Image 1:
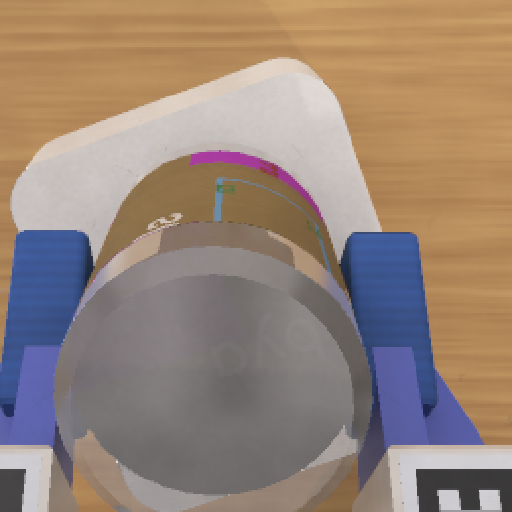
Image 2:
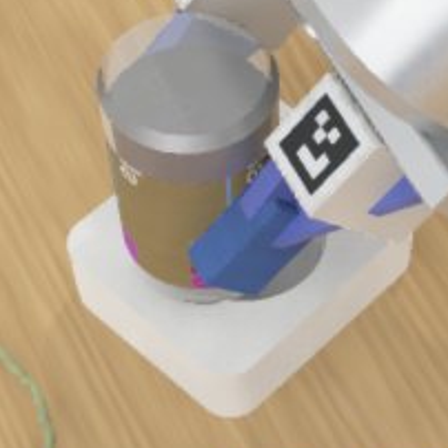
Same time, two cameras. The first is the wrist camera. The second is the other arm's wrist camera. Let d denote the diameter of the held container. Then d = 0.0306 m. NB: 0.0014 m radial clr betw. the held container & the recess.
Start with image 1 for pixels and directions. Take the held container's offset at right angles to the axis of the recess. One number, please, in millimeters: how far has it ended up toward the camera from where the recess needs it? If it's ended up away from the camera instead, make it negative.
+8.9 mm
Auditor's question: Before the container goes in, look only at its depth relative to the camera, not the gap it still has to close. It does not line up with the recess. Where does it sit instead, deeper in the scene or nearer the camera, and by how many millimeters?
Nearer the camera, 8.9 mm
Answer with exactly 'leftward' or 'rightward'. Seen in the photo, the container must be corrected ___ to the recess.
leftward
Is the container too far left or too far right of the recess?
right
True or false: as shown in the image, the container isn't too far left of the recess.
True
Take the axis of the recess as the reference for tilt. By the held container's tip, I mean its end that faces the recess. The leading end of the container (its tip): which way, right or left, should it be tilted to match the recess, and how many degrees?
Left, 2°
